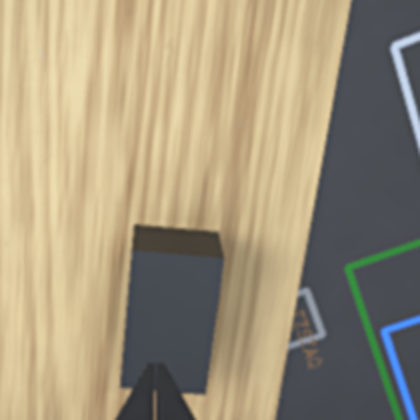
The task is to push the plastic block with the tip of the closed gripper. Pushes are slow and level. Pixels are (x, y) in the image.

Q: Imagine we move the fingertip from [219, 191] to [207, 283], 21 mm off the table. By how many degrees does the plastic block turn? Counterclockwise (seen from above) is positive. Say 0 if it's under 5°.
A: -13
